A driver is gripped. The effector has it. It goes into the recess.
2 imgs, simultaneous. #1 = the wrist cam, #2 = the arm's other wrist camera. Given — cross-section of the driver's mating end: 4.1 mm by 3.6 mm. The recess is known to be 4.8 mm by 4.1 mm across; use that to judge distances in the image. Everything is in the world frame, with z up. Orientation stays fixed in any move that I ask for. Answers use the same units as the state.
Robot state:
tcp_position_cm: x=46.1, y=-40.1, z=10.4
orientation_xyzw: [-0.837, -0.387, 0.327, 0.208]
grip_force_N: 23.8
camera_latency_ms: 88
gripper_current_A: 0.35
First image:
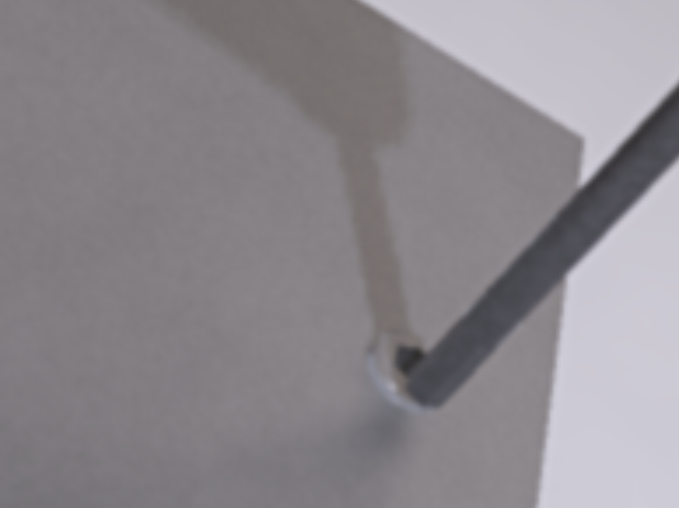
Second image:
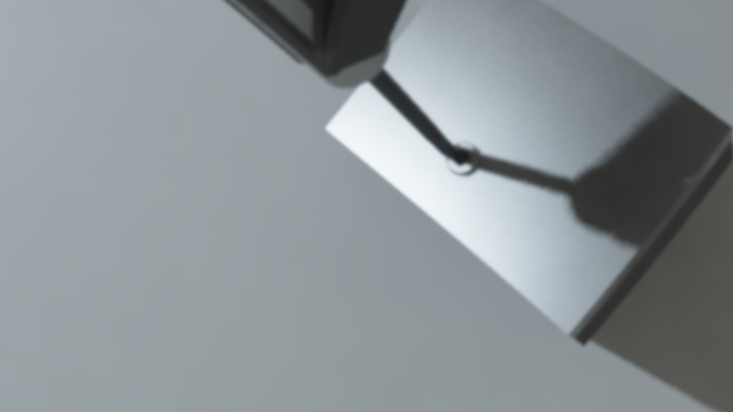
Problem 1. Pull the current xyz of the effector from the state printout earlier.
x=46.1, y=-40.1, z=10.4
